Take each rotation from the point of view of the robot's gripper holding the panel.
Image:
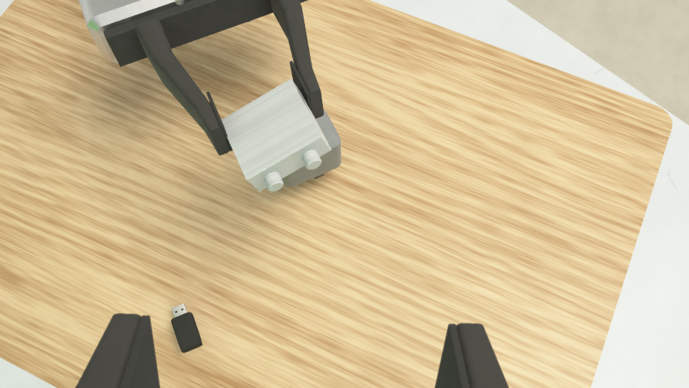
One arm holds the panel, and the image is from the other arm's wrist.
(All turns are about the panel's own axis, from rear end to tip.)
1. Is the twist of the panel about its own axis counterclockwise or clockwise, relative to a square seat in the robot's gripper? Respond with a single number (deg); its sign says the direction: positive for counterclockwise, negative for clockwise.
-16
